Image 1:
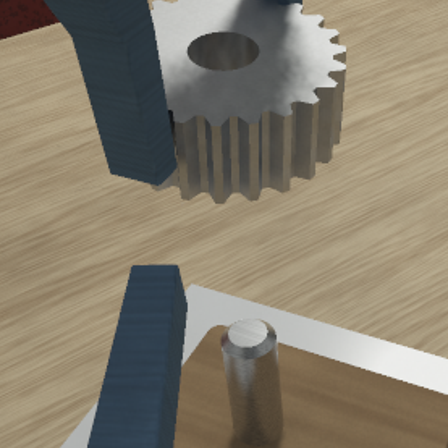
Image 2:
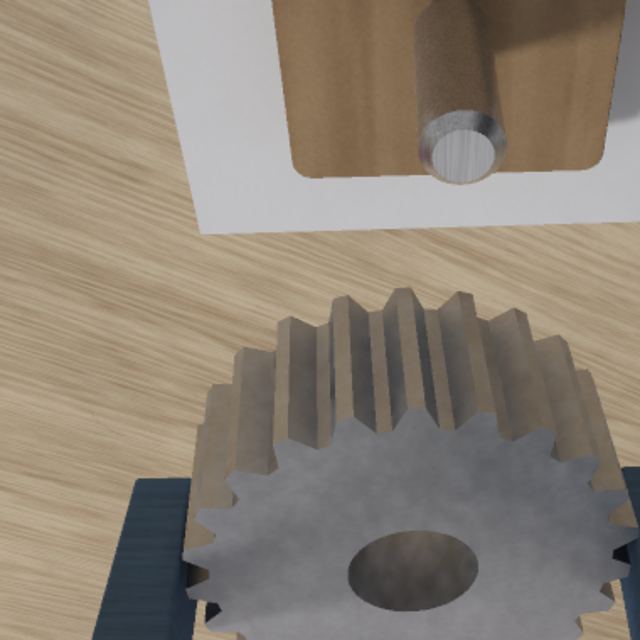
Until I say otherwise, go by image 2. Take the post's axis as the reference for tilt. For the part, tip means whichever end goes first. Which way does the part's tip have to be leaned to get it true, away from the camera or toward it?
Toward
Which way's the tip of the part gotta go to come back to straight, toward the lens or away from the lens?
Toward
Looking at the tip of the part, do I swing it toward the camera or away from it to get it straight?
Toward
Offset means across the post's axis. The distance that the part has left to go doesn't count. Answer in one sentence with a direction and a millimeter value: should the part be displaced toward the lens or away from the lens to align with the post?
It should be displaced 5.4 mm toward the lens.
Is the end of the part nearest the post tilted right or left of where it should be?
left
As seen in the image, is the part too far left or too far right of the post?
Too far left
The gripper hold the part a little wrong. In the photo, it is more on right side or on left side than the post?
Left side
